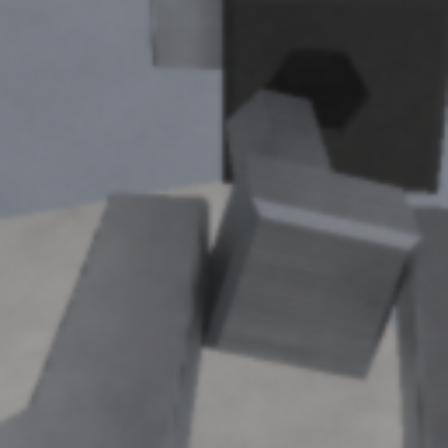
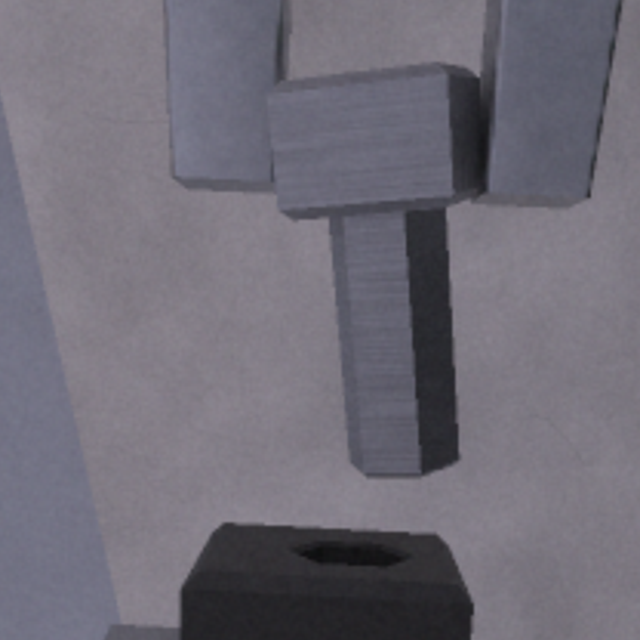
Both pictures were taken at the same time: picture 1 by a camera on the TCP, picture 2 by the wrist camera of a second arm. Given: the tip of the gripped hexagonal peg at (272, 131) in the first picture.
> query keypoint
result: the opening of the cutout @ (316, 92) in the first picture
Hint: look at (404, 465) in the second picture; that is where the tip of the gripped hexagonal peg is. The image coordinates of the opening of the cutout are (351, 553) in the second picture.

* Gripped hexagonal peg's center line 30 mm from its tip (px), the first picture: (305, 269)
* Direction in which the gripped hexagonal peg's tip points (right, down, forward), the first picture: [-0.10, -0.43, 0.90]
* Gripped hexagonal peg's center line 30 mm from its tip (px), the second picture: (381, 136)
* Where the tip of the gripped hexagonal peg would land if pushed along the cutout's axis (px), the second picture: (398, 555)
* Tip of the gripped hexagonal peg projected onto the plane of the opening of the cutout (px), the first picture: (276, 92)

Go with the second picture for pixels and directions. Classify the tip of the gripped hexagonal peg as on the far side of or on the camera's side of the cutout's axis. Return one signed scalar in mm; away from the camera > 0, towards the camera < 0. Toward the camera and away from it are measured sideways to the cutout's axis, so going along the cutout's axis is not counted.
0.4

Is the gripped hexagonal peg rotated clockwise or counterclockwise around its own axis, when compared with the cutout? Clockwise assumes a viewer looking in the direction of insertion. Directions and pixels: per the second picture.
Clockwise

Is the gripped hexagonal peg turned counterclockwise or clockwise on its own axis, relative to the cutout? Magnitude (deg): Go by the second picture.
Clockwise, 16°

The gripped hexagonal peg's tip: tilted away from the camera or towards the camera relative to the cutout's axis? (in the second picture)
Away

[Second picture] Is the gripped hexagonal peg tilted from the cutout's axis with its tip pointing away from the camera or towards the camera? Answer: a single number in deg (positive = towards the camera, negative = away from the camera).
-7

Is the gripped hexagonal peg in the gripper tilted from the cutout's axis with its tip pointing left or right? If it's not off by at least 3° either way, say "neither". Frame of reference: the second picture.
Right

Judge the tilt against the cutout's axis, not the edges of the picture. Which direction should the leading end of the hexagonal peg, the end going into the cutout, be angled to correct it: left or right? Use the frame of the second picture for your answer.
left

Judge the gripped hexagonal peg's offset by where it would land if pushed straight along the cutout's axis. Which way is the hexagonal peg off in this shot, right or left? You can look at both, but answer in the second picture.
It's off to the right.

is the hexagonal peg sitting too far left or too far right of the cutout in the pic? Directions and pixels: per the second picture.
too far right

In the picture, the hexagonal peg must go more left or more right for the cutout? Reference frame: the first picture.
More right

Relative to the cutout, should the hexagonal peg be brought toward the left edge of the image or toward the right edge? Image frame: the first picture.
It should be brought toward the right edge.
